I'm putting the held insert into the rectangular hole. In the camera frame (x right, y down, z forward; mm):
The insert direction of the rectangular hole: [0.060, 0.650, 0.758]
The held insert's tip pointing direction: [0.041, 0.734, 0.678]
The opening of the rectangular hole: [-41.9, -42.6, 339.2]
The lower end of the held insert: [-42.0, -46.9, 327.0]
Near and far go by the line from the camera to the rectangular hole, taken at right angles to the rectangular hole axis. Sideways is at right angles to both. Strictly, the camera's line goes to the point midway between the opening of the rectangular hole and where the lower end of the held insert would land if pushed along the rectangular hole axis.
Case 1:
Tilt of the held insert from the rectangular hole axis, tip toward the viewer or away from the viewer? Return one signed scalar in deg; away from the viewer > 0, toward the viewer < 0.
-6
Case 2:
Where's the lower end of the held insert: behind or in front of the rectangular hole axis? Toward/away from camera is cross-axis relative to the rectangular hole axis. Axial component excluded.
In front
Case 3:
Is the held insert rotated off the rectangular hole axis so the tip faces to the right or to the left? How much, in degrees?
2 deg left
